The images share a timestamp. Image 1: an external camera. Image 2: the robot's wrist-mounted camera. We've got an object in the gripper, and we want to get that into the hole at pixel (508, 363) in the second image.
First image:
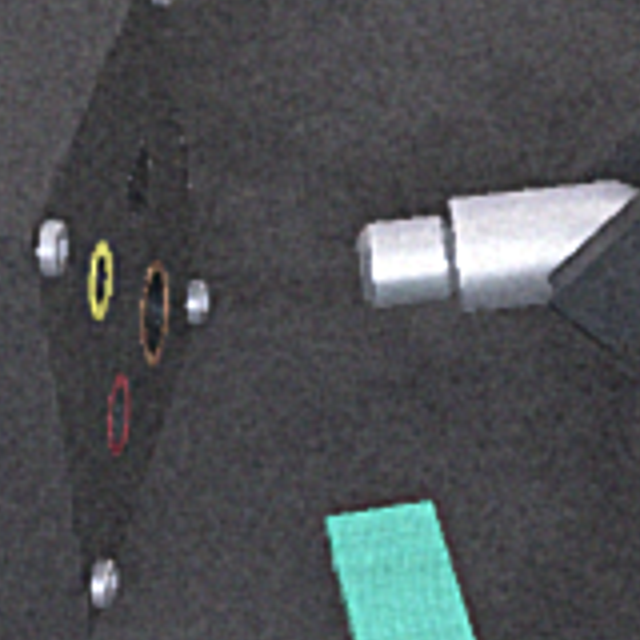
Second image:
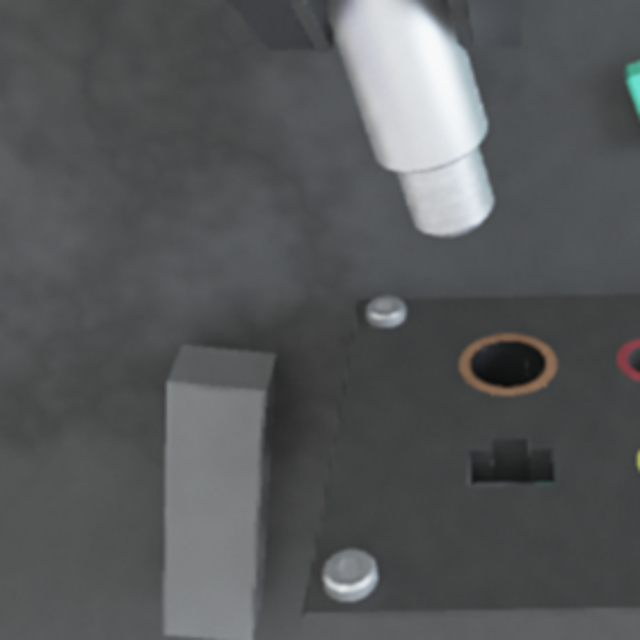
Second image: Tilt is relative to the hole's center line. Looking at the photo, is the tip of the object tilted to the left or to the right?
To the right.
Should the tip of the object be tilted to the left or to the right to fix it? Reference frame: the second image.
The tip should be tilted to the left.
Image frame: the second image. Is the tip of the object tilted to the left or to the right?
The tip is tilted to the right.
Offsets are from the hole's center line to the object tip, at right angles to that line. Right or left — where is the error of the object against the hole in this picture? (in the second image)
Left
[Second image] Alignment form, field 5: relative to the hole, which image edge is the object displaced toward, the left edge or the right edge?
Left edge
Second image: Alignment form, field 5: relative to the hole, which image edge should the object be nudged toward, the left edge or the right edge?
Right edge
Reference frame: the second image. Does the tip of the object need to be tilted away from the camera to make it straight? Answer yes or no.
no
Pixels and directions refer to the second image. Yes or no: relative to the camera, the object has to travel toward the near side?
No
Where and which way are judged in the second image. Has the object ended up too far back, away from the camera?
No
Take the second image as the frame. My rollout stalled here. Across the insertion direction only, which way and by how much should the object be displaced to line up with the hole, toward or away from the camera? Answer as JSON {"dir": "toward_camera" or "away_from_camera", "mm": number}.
{"dir": "away_from_camera", "mm": 5.0}
